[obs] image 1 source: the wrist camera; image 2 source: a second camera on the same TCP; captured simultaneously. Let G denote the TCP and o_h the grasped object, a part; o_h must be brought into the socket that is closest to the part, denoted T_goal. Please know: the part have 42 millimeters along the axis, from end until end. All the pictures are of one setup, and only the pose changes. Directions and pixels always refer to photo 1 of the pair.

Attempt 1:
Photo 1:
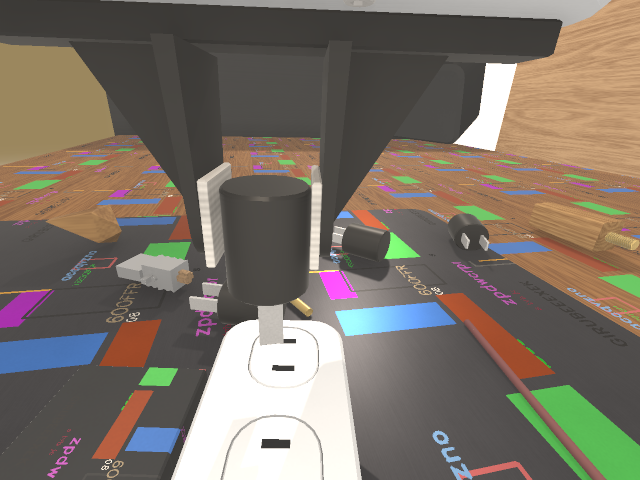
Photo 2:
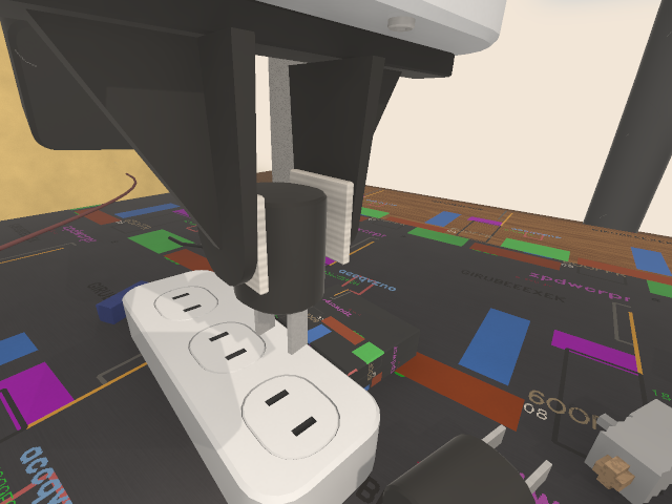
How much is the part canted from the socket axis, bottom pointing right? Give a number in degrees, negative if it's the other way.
0.0

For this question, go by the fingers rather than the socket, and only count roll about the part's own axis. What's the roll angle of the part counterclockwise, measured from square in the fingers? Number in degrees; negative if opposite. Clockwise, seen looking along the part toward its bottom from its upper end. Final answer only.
10.4

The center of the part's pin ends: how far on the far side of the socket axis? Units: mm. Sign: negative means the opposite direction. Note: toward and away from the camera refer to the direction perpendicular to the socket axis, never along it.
-8.4

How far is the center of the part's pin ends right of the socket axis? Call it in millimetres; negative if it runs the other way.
-4.5

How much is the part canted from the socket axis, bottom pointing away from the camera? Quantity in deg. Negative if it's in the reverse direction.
0.0

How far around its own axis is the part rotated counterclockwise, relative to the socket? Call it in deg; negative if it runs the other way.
10.4

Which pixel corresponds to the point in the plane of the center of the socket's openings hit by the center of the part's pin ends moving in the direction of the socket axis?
x=271, y=373

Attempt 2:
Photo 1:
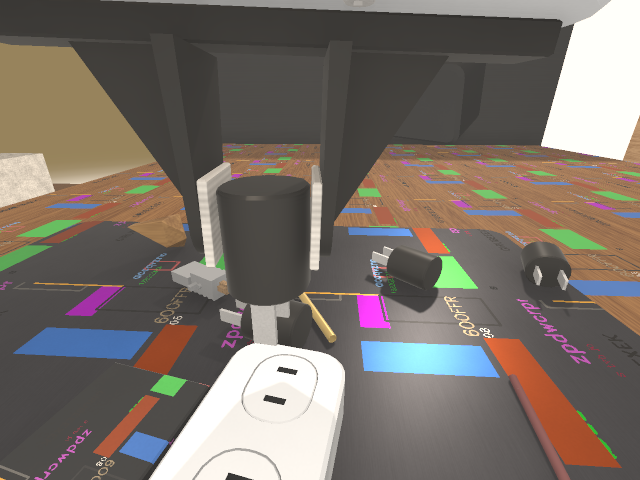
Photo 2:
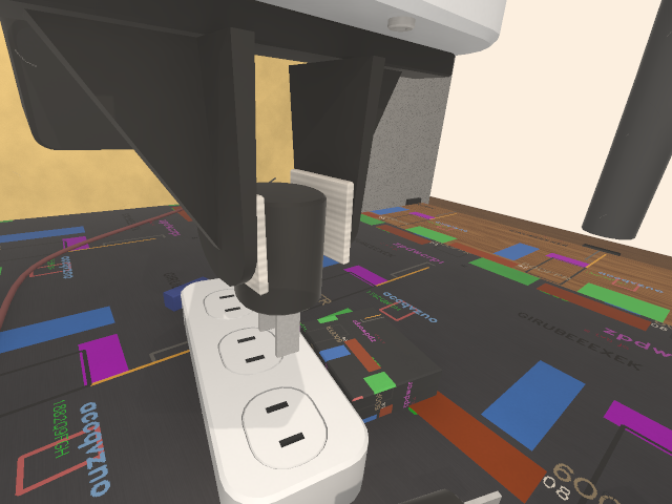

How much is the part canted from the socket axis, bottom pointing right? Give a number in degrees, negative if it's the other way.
-0.1

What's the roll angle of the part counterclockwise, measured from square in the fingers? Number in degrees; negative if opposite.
-11.8

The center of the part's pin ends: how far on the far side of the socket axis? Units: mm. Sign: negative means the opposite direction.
-4.6

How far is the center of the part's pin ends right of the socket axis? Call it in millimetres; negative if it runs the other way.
-1.5

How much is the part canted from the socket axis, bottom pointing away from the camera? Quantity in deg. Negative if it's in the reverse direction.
0.0

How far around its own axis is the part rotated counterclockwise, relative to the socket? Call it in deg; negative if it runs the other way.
3.3

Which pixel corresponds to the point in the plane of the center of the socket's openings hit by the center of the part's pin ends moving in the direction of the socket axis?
x=277, y=396
